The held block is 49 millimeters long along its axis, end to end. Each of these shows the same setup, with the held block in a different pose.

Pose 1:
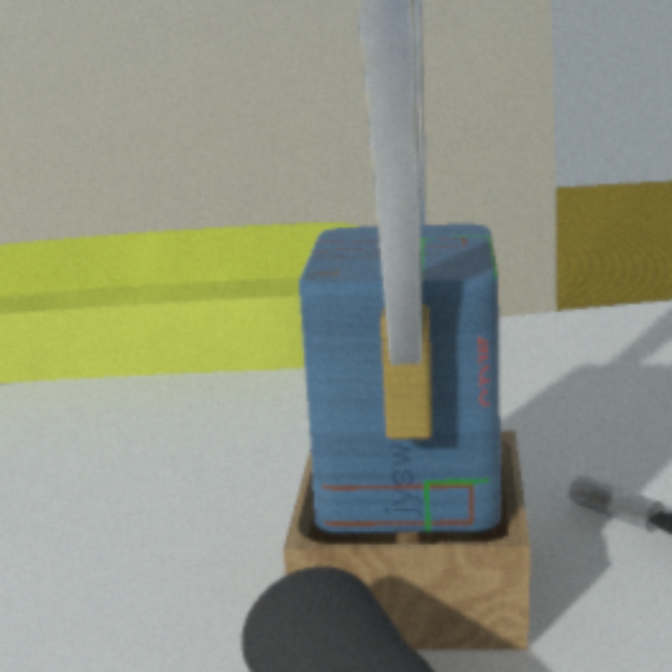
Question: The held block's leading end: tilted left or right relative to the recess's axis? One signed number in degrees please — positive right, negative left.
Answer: 0

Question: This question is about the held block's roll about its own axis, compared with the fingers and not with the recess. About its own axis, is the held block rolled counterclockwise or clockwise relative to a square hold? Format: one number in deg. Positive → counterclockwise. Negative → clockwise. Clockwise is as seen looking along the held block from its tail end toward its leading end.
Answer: 0

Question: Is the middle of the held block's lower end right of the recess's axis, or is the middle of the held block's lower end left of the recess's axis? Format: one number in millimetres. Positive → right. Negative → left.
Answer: 0.0

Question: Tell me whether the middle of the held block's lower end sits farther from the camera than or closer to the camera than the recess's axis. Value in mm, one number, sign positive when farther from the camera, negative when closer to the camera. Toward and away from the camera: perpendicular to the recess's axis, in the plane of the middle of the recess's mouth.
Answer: 0.0

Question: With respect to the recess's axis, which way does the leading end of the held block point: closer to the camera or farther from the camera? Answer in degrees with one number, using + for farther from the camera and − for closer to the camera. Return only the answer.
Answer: 0

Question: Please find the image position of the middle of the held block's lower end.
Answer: (410, 482)

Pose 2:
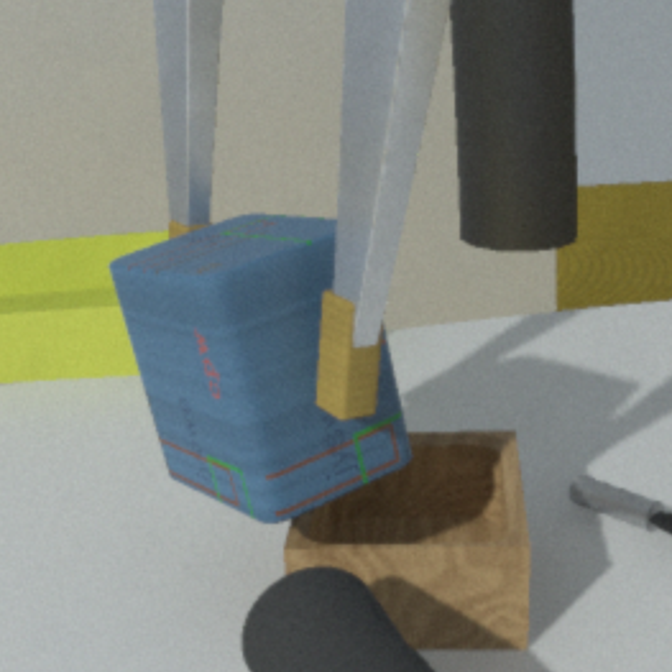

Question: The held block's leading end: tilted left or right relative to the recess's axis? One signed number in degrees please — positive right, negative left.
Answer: 9

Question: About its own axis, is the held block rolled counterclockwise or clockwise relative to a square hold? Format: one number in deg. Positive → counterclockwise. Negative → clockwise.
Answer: 1

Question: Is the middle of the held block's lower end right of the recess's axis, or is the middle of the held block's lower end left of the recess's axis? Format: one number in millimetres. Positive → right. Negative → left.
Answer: -25.6

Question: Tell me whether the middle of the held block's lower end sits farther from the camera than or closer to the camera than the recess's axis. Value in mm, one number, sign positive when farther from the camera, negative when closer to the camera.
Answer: 2.0

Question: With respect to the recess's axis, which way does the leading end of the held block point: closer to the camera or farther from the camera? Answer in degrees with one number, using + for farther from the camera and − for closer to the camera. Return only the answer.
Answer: -1

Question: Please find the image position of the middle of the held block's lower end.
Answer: (286, 467)

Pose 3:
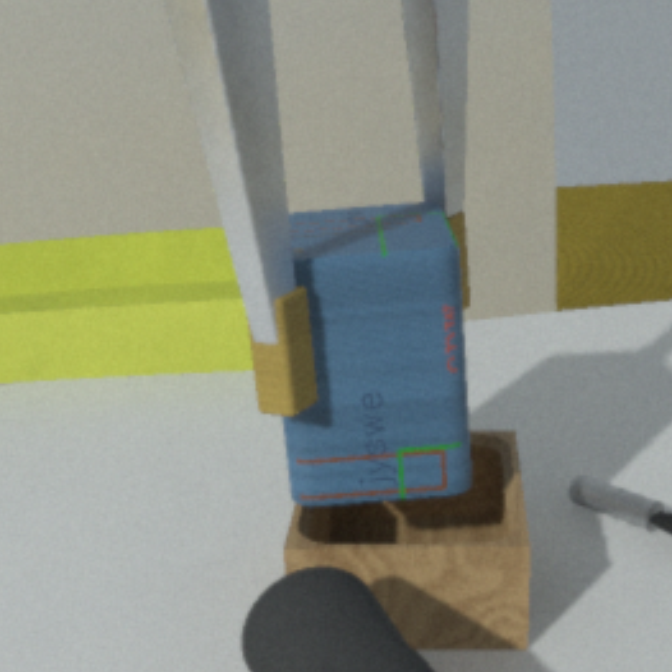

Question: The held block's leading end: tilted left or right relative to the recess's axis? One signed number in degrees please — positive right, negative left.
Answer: 2

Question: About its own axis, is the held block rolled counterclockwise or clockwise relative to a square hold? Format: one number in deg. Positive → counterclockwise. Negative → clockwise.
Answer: 31

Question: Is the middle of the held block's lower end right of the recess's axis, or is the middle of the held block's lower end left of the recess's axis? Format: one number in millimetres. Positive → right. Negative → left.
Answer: -6.5

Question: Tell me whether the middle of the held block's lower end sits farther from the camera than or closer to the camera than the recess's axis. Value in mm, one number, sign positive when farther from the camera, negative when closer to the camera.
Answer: 6.8

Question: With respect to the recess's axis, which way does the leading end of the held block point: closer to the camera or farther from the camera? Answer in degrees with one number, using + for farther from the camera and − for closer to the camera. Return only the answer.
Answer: -1

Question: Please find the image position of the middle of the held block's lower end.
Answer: (378, 456)

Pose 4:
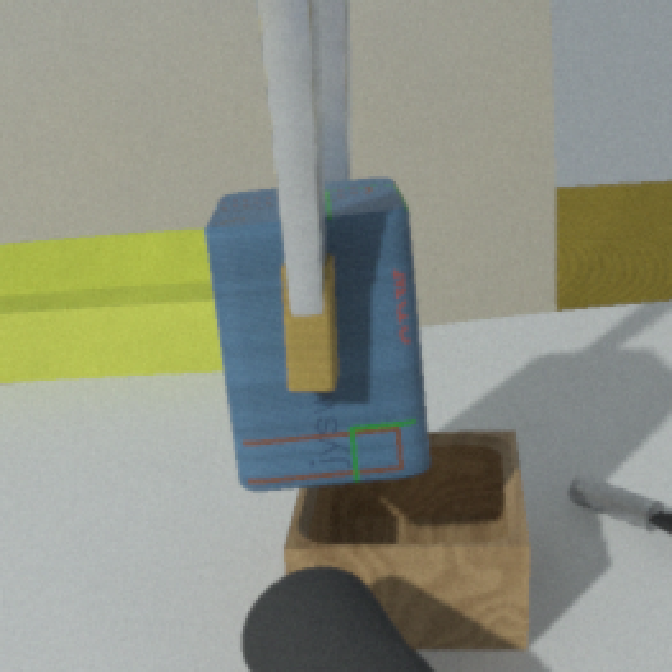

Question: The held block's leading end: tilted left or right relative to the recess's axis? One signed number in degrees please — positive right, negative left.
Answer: 2

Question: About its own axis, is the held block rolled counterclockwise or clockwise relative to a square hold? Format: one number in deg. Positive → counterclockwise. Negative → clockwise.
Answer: 6

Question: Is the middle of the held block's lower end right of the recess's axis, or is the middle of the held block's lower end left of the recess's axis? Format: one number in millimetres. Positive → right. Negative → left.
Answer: -15.4

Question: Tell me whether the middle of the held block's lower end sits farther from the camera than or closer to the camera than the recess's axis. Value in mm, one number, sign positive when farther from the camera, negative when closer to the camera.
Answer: -5.0

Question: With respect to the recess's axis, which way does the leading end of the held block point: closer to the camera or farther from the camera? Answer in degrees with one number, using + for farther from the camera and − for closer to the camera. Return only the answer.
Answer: -3

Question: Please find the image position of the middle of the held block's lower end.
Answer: (333, 442)

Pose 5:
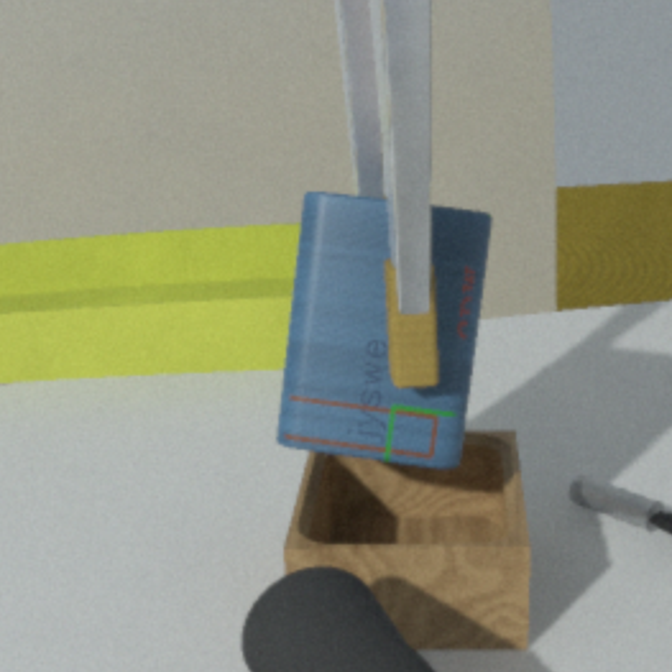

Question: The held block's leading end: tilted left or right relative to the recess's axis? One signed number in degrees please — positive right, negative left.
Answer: -10

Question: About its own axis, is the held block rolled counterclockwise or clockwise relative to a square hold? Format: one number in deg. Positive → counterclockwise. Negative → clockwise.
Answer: -12

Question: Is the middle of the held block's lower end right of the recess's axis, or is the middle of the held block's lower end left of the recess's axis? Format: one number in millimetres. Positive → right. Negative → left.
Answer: -7.4

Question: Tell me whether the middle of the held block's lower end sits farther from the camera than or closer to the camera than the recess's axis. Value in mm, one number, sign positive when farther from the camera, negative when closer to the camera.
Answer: 4.3

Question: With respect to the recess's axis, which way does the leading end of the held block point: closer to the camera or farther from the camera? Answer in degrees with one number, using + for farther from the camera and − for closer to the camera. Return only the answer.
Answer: -14

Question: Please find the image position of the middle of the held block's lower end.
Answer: (373, 441)

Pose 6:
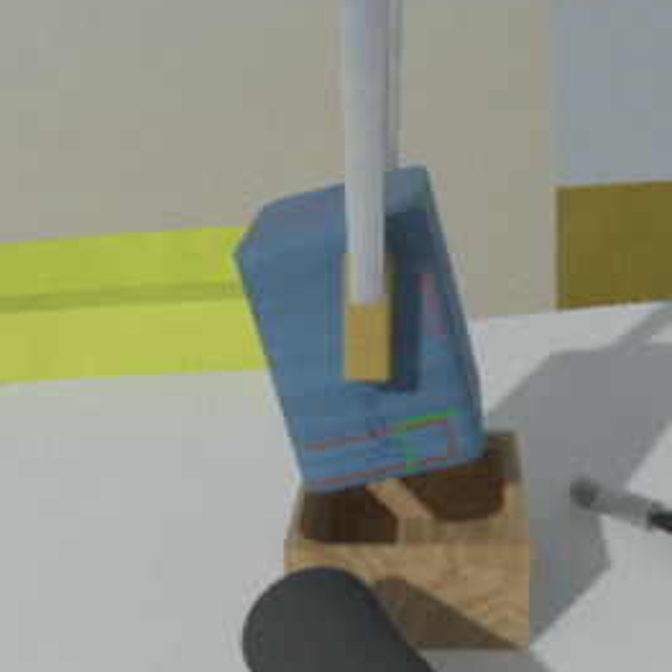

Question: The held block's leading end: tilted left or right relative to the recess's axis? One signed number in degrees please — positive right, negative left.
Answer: 12

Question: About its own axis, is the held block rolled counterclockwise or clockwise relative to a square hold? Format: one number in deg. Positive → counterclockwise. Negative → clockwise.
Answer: 0

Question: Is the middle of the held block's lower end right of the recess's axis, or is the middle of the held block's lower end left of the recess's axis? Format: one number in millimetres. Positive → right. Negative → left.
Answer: -2.2

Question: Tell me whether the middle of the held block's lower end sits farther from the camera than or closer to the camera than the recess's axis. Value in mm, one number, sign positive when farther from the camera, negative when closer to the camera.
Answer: 2.6

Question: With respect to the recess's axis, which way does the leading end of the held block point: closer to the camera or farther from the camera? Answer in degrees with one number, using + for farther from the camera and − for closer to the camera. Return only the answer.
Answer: 0

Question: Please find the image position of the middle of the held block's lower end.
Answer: (398, 432)

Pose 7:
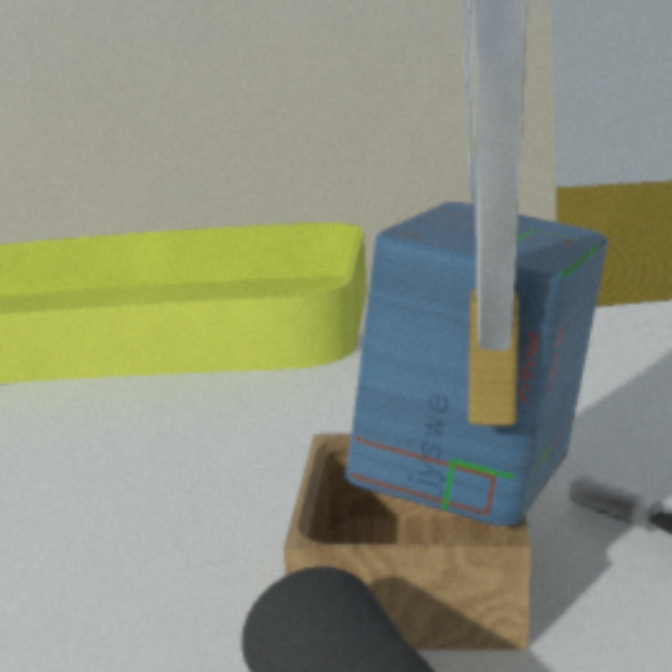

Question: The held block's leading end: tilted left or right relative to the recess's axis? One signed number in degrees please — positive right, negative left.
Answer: -10

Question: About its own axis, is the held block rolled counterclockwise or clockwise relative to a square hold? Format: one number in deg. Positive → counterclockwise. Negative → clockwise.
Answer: -18

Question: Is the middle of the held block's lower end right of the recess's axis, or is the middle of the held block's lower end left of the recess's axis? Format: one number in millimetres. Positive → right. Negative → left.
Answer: 10.8

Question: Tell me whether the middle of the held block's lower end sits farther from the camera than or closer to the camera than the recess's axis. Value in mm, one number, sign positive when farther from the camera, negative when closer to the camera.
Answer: -0.1

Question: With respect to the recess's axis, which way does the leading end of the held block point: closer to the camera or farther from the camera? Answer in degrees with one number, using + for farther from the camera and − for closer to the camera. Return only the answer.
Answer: 0

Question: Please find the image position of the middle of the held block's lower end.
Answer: (462, 465)

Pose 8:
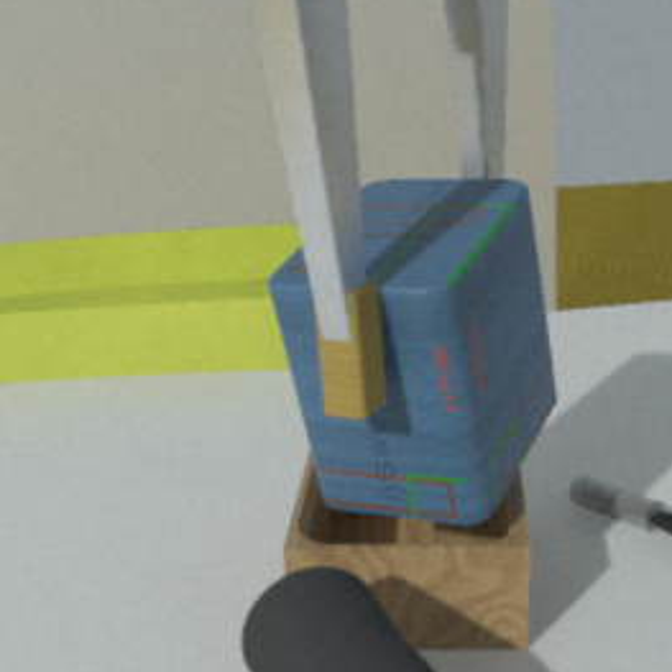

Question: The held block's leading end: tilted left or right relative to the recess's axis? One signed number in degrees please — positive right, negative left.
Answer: 8

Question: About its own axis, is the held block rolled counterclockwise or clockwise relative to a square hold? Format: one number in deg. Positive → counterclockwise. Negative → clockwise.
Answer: 0

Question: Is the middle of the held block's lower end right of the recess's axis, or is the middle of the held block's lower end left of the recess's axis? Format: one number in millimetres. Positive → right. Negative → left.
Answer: 7.2

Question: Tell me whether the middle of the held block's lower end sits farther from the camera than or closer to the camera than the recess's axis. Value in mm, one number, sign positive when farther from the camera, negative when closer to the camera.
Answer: -1.9

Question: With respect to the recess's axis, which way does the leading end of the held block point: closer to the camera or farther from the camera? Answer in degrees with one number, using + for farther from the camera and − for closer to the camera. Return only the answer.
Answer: 11

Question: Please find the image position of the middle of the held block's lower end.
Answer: (444, 448)
